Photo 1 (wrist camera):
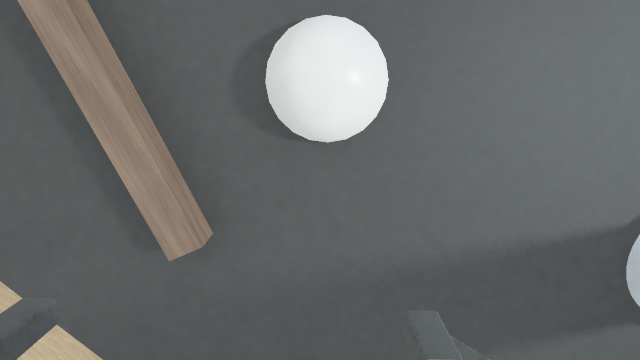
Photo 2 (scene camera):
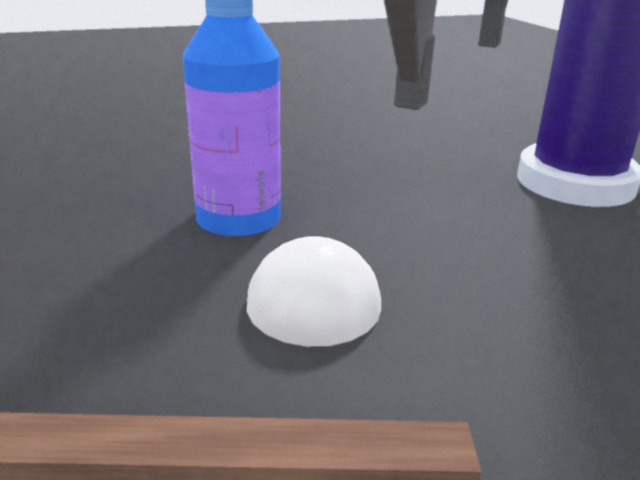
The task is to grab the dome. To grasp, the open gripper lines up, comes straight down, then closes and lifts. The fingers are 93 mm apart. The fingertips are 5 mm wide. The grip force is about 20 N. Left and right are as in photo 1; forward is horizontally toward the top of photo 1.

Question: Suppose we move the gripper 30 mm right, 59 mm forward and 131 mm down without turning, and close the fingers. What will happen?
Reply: It's held firmly, and lifts cleanly.

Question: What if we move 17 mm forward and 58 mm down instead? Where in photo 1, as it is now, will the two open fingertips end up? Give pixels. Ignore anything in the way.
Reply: [150, 194] and [374, 202]

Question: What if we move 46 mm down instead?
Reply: [140, 243] and [377, 251]
